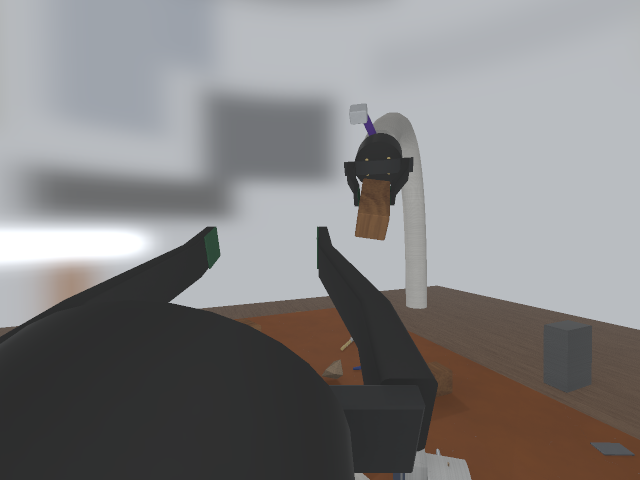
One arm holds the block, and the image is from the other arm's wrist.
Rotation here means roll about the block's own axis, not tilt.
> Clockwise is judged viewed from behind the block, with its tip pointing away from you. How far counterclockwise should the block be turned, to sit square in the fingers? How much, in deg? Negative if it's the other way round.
-11
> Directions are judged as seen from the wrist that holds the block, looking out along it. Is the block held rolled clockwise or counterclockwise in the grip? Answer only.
counterclockwise
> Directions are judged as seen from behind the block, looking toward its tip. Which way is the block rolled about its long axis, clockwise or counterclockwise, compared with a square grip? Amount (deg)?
counterclockwise, 11°
